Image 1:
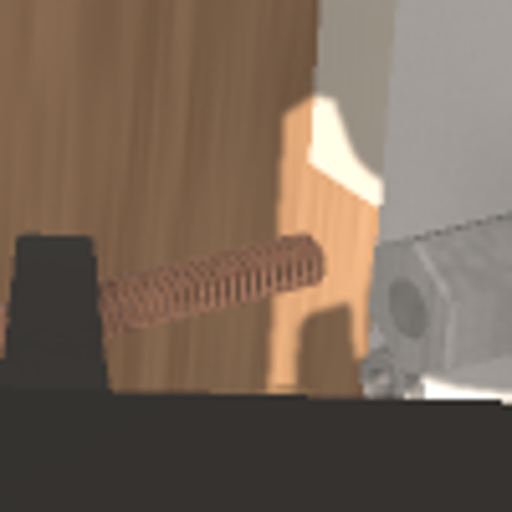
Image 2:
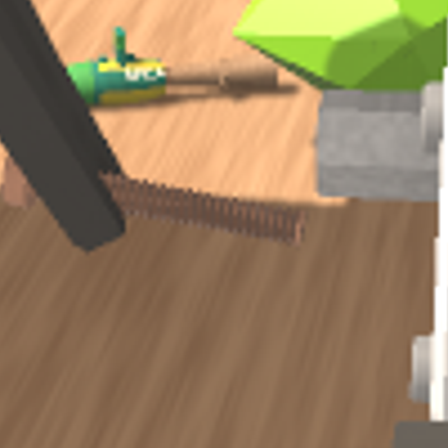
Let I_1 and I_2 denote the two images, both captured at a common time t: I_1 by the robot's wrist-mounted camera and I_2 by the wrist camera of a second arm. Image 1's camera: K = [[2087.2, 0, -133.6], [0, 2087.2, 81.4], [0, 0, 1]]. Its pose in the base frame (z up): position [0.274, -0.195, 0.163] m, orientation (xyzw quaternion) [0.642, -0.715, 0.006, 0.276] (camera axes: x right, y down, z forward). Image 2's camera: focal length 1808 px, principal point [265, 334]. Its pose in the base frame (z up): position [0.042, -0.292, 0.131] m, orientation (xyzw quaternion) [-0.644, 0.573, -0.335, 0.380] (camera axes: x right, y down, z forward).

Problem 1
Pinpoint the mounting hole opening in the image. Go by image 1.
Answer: [407, 308]

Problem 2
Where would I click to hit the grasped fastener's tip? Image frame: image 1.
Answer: [308, 258]

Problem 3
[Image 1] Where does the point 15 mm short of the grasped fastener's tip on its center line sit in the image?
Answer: [142, 299]

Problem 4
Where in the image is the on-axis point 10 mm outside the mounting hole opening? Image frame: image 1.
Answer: [283, 340]

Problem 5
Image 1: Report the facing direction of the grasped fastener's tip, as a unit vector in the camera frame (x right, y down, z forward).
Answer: [0.86, -0.14, 0.49]

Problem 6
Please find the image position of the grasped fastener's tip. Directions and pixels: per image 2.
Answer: [302, 229]

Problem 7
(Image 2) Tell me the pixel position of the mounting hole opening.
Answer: [319, 142]

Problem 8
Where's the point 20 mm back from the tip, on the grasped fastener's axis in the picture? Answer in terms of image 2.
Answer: [108, 192]

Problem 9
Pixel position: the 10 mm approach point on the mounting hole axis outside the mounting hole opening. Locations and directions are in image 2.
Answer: [217, 138]

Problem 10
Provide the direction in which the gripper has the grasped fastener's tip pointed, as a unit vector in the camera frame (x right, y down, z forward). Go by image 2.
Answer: [0.97, 0.19, -0.12]

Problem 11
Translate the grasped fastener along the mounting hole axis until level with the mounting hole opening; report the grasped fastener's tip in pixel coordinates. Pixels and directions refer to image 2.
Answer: [318, 229]

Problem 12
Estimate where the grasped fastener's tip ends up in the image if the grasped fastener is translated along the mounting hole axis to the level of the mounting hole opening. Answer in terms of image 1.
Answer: [327, 254]

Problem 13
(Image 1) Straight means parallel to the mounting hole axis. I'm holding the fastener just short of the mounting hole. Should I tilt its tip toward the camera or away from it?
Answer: Toward the camera.

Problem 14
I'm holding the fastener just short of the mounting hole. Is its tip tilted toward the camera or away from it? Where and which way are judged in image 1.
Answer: Away from the camera.

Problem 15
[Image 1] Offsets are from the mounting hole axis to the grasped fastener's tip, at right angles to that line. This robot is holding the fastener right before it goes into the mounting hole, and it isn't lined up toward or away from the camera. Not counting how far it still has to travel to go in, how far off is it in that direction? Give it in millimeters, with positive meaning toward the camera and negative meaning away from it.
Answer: -8 mm

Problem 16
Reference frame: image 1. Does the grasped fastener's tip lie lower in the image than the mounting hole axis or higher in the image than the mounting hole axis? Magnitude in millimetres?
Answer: Higher, 5 mm

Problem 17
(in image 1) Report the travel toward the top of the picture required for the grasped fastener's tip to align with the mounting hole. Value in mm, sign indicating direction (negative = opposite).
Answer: -5

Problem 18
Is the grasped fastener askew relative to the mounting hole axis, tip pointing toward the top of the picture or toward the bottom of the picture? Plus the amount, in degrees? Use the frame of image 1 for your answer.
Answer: 0°

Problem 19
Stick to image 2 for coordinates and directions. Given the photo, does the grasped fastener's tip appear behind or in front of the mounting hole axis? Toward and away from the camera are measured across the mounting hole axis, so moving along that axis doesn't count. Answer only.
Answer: Behind

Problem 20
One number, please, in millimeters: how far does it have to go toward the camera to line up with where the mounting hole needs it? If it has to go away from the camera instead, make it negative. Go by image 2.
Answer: +4 mm
